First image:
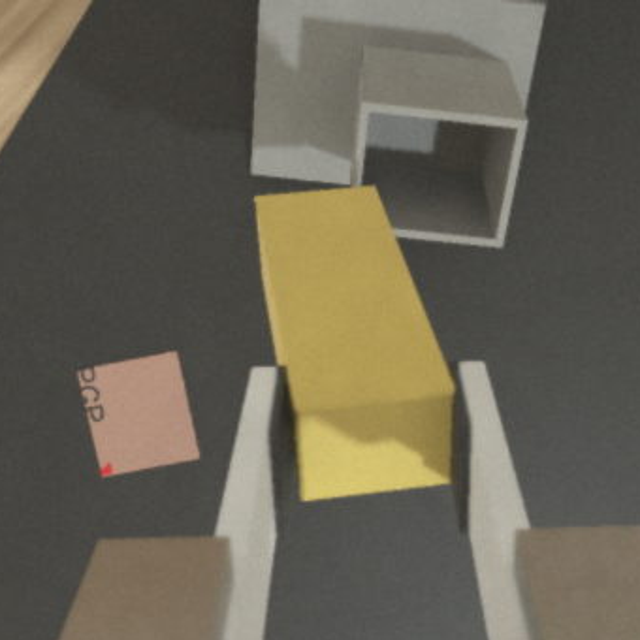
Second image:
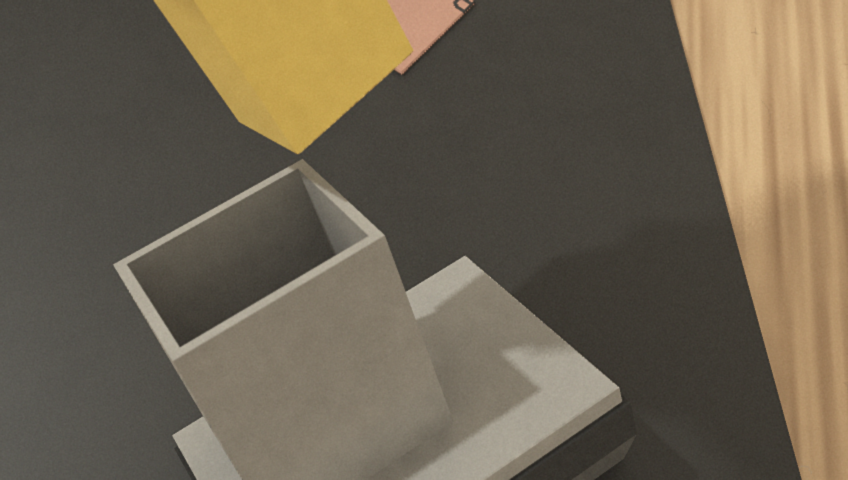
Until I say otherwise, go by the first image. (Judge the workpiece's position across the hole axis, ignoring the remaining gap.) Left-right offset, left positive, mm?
25.5 mm
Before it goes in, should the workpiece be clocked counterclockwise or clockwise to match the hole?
clockwise
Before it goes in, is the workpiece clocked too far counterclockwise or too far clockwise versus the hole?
counterclockwise
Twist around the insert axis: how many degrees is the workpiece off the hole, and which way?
7.7°, counterclockwise
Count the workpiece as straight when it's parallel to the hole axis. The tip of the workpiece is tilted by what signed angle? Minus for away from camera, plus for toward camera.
+2.5°
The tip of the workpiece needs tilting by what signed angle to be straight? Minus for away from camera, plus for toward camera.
-2.5°
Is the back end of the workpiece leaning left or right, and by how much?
Right, 9.6°
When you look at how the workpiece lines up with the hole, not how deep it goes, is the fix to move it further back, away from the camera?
No
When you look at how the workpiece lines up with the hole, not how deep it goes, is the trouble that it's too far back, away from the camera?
Yes
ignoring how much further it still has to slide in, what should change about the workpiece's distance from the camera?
make it closer
